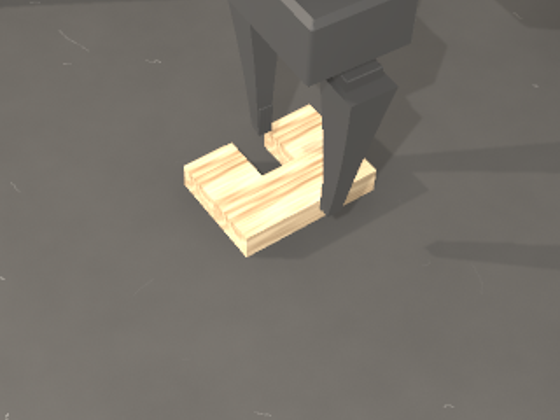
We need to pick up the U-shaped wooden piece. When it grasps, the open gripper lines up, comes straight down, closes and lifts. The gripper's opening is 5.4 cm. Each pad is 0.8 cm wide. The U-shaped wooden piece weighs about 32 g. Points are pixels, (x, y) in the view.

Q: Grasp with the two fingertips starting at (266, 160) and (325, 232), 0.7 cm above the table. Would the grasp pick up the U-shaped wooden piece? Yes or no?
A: Yes
